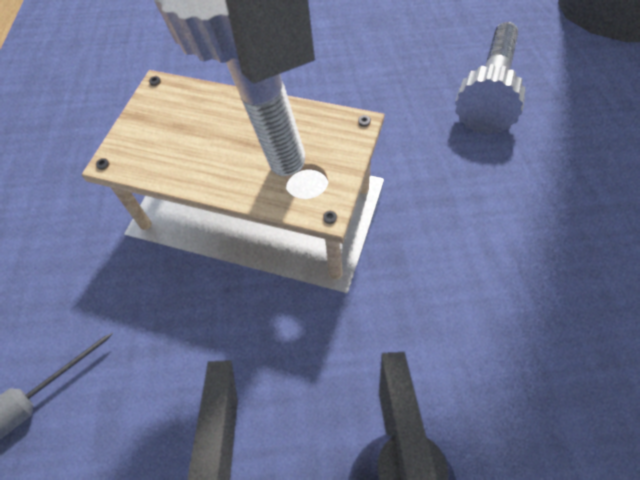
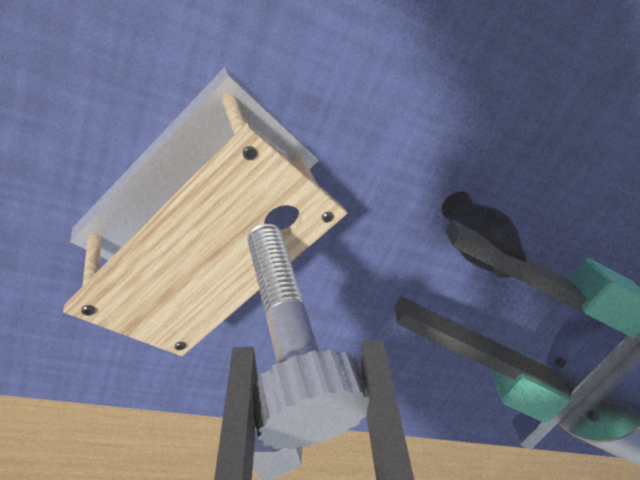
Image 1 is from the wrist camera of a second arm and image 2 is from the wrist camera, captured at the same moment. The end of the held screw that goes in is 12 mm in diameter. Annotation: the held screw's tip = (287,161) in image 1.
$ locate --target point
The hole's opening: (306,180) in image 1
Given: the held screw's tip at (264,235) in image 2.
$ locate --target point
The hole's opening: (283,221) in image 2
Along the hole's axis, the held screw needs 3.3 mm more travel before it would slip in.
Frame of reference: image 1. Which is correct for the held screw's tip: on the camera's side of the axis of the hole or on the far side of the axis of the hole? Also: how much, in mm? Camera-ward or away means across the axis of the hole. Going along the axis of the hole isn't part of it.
Far side, 6 mm

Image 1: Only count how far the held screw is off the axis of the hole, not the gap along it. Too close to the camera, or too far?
Too far.

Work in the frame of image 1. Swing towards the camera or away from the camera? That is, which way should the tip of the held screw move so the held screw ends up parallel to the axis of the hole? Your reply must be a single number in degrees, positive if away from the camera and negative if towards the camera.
-0.8

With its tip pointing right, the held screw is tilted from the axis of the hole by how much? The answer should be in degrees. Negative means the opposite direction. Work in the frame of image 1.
5.3

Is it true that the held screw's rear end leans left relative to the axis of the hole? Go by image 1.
Yes

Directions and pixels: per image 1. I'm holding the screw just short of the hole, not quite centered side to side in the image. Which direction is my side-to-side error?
Leftward.
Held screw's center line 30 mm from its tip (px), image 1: (263,94)
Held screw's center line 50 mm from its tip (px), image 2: (300,365)
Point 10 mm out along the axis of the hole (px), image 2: (290,239)
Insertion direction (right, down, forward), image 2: [-0.30, -0.62, 0.72]
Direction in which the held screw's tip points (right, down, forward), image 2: [-0.27, -0.69, 0.67]
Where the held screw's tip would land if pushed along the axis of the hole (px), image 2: (262,229)
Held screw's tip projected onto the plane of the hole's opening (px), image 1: (288,167)
